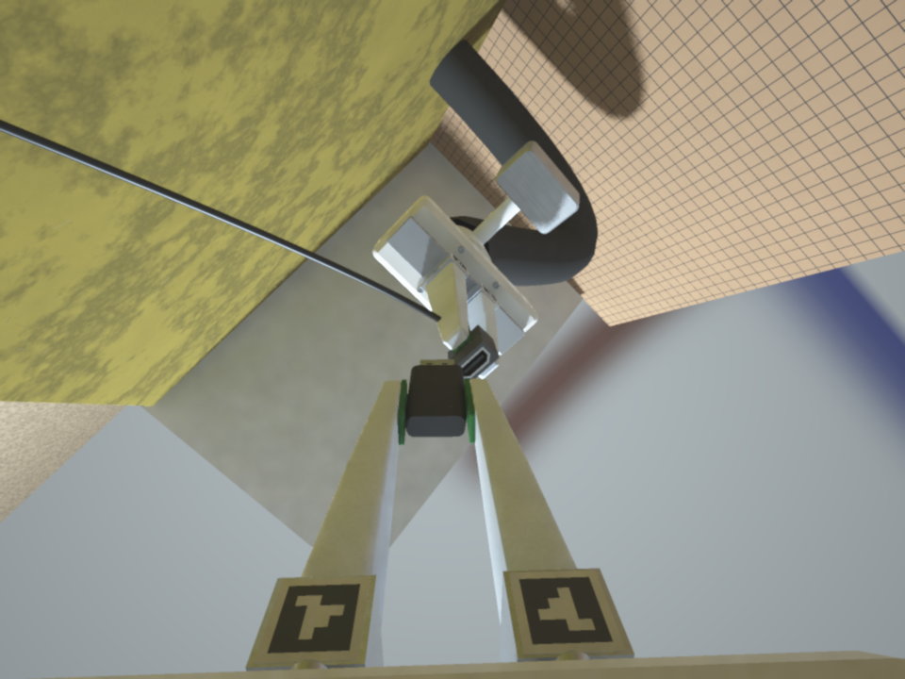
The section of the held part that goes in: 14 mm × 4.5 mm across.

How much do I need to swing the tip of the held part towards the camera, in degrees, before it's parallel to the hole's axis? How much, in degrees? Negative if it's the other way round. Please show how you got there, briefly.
If it were straight, the held part would be seen about 23° from end-on
It's seen about 26° from end-on
Its rear end leans 26 - 23 = 3° further from the camera, so its tip points nearer to the camera
=> -3

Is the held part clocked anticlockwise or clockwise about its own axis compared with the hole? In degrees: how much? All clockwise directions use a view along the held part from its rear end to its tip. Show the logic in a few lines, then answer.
Across its tip, its midline runs from x=420, y=364 to x=454, y=363
Matched to the hole, that would run from x=425, y=374 to x=449, y=353
So it's rolled about 44° clockwise
=> 44° clockwise

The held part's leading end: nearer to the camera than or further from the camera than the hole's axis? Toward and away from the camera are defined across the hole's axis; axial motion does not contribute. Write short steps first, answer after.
Tip at x=437, y=364, hole at x=474, y=364
Gap along the axis ≈ 6.1 mm
Pushed straight in, it lands at x=437, y=358
Its miss has a component of 10.6 px nearer to the camera
Scale that way ≈ 2.14 px/mm
Offset = 10.6 / 2.14 = 5.0 mm
=> Nearer

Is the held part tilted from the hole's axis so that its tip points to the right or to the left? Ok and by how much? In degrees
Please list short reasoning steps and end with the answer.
Tip at x=437, y=364
30 mm back along its center line: x=436, y=400
If it were straight, that would be at x=438, y=397
The difference has a component of 2.4 px to the left
At about 2.77 px/mm, that's 2.4 / 2.77 = 0.9 mm
Its rear end leans asin(0.9 / 30) = 2° that way, so its tip points to the right
=> 2° right

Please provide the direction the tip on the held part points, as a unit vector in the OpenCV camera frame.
[0.00, -0.39, 0.92]

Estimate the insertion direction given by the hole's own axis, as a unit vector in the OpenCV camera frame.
[-0.03, -0.36, 0.93]

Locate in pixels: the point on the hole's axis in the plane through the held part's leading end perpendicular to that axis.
x=475, y=370
